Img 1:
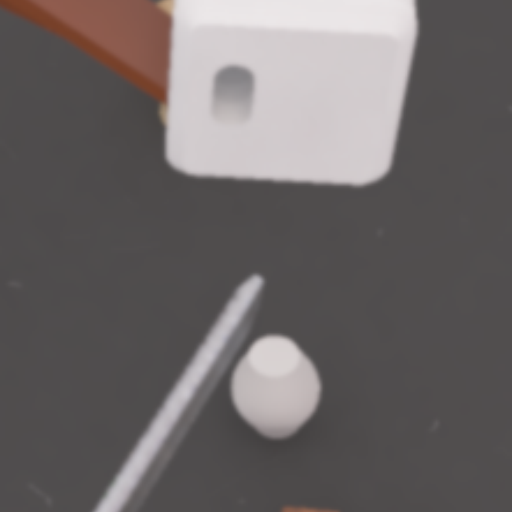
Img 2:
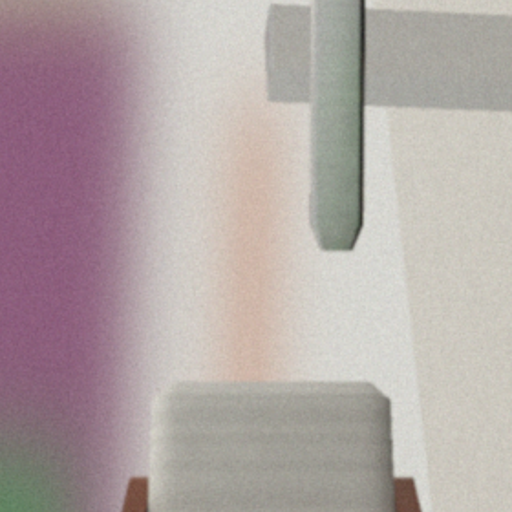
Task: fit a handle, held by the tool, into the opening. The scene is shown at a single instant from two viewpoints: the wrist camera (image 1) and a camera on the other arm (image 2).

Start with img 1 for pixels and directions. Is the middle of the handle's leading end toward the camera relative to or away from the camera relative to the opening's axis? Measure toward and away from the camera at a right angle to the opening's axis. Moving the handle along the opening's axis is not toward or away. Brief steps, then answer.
Img 1: leading end at (256, 288), opening at (232, 96)
Img 2: leading end at (336, 250), opening at (261, 392)
Let g be the gap along the axis, d the offset away from img 1's camera, and s the offset to the right in img 1
s ≈ 3.3 mm
In img 1 it looks 24.0 mm out along the axis: 0.7 g + 0.72 d - 0.01 s = 24.0
In img 2 it looks 20.9 mm out along the axis: 0.96 g - 0.01 d - 0.27 s = 20.9
Solving: g = 22.8 mm, d = 11.2 mm
Answer: away
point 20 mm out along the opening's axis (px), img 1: (230, 211)
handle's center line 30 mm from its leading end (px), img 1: (142, 468)
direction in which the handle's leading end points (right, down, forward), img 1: [0.49, -0.62, 0.61]
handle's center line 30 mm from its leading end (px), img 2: (338, 50)
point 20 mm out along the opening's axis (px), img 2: (261, 258)
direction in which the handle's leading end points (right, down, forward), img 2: [-0.01, 1.00, -0.01]
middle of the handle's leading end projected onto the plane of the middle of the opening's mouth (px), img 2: (340, 400)
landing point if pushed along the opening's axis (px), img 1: (257, 157)
